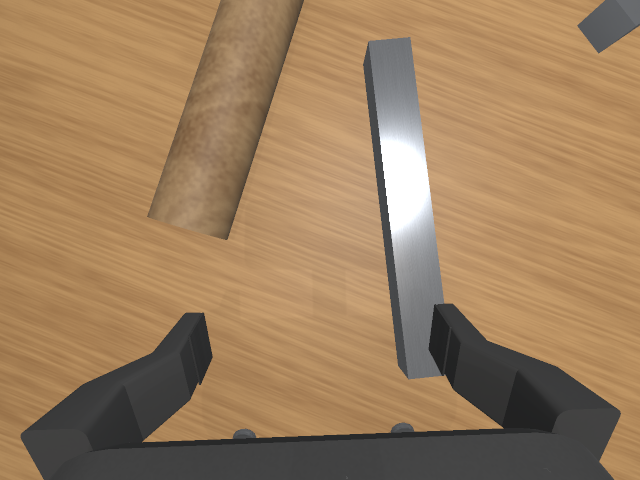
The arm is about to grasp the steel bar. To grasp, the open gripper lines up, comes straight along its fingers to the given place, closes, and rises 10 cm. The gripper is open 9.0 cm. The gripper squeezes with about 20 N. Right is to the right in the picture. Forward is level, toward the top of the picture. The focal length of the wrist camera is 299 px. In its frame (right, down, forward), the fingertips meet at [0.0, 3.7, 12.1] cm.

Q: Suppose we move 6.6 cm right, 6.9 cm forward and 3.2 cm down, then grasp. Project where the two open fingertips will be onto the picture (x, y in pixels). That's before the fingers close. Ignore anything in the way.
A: [359, 185] and [528, 180]

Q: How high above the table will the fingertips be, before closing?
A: 3.0 cm

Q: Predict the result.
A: The fingers miss it, and close on air.

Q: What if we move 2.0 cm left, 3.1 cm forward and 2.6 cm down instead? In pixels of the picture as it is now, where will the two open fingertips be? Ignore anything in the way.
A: [189, 257] and [370, 251]

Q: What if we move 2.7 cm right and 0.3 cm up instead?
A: [274, 336] and [501, 328]

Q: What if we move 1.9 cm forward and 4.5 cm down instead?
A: [239, 281] and [400, 275]
